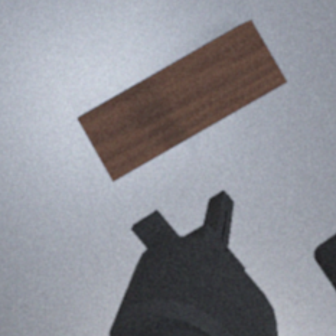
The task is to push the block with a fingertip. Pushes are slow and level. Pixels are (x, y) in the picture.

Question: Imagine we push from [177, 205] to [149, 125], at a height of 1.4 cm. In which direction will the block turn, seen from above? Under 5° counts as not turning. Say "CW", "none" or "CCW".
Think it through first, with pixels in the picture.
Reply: In the picture, it goes mostly up.
The center of mass is at [178, 100].
The push's line passes left of the center of mass.
Pushing up, left of the center of mass, turns it clockwise.
Answer: CW
